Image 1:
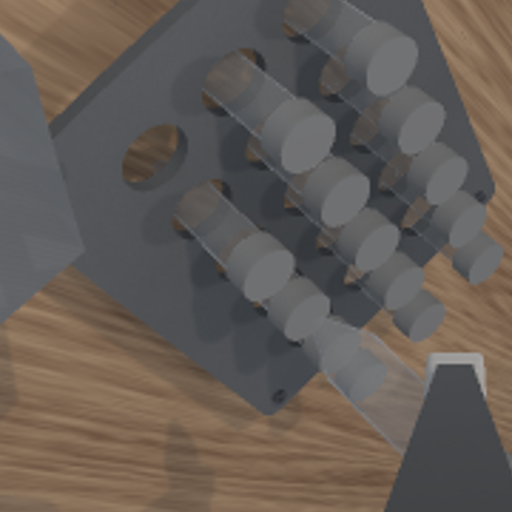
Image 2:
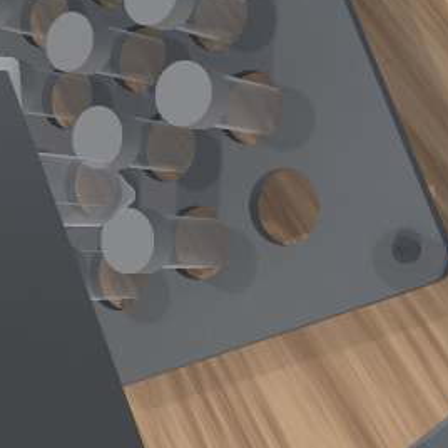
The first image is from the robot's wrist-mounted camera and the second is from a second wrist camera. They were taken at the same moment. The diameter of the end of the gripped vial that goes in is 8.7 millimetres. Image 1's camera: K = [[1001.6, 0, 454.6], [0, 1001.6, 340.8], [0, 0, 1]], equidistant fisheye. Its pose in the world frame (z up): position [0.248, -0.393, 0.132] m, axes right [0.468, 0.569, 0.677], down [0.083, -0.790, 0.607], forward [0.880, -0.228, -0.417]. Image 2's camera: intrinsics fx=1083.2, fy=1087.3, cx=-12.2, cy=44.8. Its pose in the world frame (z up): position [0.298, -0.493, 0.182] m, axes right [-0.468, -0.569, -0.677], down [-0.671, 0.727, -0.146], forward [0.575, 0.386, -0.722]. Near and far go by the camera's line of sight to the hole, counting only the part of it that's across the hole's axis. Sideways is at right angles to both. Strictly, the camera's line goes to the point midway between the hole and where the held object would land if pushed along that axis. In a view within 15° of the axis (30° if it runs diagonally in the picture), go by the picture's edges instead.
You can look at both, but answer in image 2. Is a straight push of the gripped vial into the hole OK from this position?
Yes. It's lined up and straight, so guide it straight in.

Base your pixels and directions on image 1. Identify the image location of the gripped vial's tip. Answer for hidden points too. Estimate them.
(317, 323)

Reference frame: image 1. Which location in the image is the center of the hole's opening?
(155, 158)

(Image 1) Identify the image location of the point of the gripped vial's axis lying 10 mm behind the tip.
(362, 368)

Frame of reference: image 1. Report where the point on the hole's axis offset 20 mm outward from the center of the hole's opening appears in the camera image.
(221, 224)

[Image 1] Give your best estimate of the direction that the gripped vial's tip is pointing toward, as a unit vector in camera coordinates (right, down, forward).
[-0.67, -0.61, 0.42]

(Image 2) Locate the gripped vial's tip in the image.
(128, 195)

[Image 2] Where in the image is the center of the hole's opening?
(283, 206)

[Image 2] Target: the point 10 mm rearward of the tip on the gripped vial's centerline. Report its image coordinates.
(84, 191)

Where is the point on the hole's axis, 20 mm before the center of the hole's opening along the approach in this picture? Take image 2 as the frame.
(220, 201)

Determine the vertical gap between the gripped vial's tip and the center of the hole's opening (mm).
44.6

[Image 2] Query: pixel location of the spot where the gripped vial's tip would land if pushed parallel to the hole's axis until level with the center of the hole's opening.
(286, 208)

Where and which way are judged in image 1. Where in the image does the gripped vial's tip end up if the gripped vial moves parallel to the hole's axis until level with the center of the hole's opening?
(151, 158)

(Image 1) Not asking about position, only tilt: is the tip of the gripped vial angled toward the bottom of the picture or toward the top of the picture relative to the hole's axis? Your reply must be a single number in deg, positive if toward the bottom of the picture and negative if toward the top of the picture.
-0.5

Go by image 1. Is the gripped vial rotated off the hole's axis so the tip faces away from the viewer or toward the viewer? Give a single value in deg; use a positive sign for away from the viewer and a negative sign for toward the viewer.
+0.4
